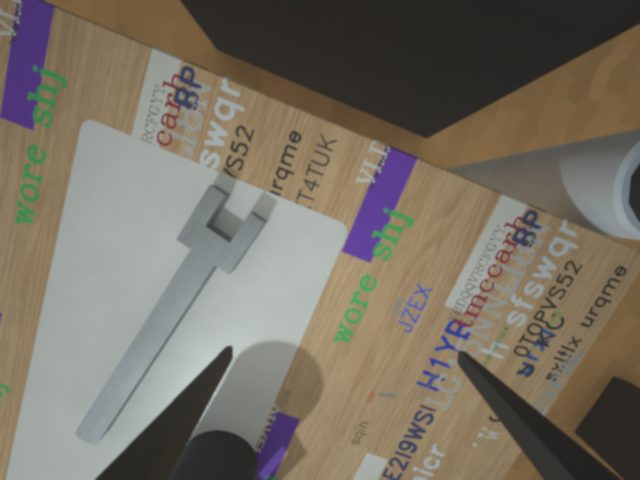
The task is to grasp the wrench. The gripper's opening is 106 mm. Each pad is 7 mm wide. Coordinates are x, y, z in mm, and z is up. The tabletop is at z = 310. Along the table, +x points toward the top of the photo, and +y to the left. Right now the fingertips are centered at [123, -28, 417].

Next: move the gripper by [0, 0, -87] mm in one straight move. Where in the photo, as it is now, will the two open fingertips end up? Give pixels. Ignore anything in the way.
[271, 285] and [402, 287]

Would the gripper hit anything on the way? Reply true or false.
false
